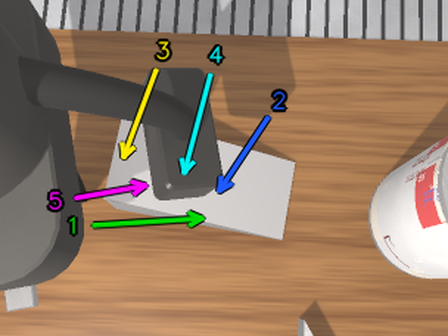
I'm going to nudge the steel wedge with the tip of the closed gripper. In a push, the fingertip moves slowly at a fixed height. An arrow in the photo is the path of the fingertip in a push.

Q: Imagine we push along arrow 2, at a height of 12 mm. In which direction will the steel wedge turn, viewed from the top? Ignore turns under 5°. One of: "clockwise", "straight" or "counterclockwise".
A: clockwise
